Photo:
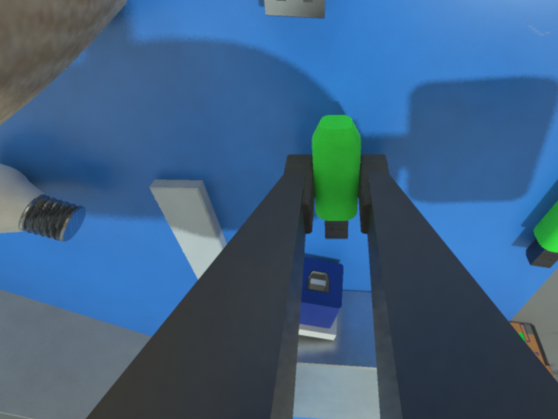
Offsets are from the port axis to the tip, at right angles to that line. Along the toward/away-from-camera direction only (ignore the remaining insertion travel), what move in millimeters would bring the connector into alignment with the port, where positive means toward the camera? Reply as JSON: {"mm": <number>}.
{"mm": 1}

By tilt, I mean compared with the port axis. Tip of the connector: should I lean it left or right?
Left.

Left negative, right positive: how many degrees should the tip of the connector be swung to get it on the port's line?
-13°

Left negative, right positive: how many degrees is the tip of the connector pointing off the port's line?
13°
